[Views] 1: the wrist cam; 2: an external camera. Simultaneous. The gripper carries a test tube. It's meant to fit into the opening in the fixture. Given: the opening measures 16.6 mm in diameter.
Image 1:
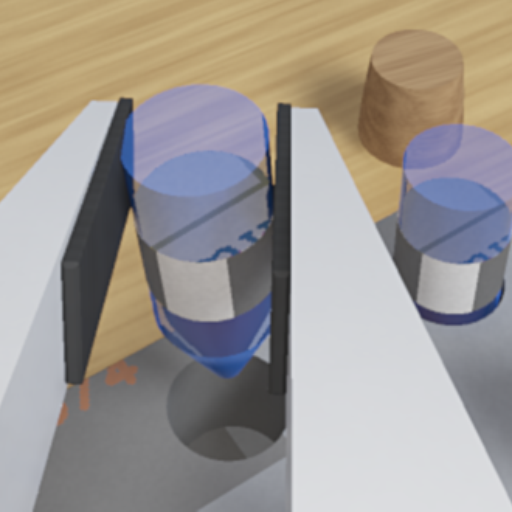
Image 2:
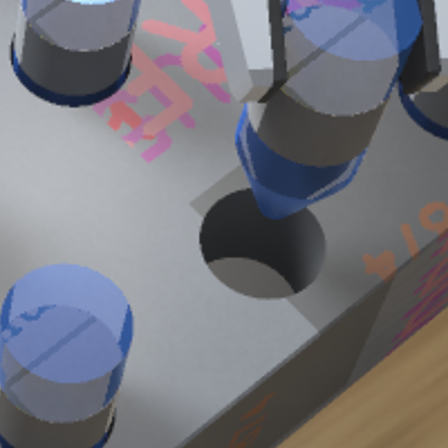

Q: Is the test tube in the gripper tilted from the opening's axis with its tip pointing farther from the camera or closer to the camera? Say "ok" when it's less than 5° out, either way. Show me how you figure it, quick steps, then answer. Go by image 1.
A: If it were straight, the test tube would be seen about 34° from end-on
It's seen about 32° from end-on
Its rear end leans 34 - 32 = 2° closer to the camera, so its tip points farther from the camera
Answer: ok

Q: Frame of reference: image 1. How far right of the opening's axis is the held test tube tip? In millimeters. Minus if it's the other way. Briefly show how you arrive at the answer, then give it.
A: Tip at (227, 364), opening at (228, 403)
Gap along the axis ≈ 9.2 mm
Pushed straight in, it lands at (229, 405)
Its miss has a component of 0.4 px right
Scale that way ≈ 7.57 px/mm
Offset = 0.4 / 7.57 = 0.1 mm
Answer: 0.1

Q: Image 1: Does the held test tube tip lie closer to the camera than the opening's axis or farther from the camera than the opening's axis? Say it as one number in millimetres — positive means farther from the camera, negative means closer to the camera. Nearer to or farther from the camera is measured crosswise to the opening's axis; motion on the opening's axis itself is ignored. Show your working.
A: Image 1: tip at (227, 364), opening at (228, 403)
Image 2: tip at (274, 206), opening at (262, 242)
Let g be the gap along the axis, d the offset away from image 1's camera, and s the offset to the right in image 1
s ≈ 0.0 mm
In image 1 it looks 4.7 mm out along the axis: 0.53 g + 0.85 d = 4.7
In image 2 it looks 4.8 mm out along the axis: 0.51 g - 0.74 d - 0.43 s = 4.8
Solving: g = 9.2 mm, d = -0.2 mm
Answer: -0.2
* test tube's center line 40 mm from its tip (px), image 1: (196, 154)
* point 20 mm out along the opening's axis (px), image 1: (224, 312)
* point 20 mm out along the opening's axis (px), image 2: (289, 164)
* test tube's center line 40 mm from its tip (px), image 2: (348, 18)
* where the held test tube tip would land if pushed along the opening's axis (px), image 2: (262, 241)

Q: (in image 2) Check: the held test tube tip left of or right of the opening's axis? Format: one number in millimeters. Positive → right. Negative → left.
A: -0.1
